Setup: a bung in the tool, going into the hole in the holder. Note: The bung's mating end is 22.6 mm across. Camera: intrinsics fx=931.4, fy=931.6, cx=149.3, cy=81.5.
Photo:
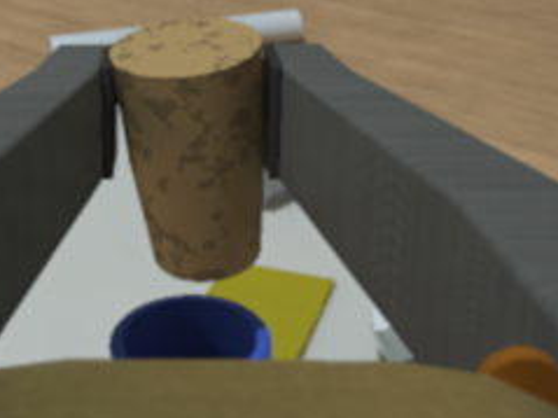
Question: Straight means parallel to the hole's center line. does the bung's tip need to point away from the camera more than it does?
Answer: no

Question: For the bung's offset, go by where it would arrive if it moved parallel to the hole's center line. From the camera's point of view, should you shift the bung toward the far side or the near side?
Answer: The near side

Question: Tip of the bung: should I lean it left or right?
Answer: Left.

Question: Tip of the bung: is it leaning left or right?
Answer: Right.

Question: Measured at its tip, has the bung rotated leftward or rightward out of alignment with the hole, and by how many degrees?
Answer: Rightward, 4°

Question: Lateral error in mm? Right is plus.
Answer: 4 mm

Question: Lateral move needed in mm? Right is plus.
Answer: -4 mm
